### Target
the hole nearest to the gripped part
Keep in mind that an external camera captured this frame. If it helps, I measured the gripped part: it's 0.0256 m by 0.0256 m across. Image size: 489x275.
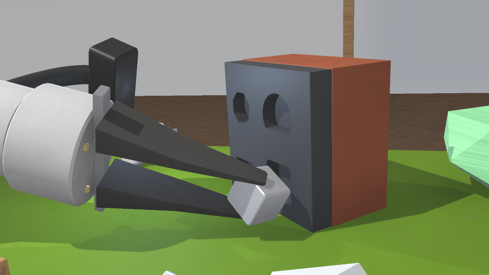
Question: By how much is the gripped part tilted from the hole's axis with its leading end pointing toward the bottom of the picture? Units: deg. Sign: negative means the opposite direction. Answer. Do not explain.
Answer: 4
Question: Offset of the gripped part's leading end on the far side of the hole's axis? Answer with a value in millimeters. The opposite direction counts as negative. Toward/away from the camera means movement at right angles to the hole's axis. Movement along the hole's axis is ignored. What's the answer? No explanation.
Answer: -10.2
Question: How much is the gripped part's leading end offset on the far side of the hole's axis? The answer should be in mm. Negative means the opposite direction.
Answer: -10.2
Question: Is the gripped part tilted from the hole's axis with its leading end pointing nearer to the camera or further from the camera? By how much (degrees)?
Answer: further, 14°
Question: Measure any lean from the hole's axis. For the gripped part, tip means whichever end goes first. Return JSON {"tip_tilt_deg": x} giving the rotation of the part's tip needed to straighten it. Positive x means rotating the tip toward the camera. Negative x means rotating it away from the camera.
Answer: {"tip_tilt_deg": 14}
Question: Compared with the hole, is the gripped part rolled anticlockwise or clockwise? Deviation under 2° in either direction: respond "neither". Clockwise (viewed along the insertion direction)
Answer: clockwise
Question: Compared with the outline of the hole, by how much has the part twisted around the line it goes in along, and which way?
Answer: Clockwise, 27°.
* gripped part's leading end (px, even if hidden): (271, 192)
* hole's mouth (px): (278, 182)
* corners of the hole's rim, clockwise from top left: (266, 158), (290, 168), (291, 207), (268, 195)
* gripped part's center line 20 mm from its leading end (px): (247, 196)
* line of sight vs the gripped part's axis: 45°
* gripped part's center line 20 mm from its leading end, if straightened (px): (244, 200)
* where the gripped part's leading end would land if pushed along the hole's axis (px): (288, 187)
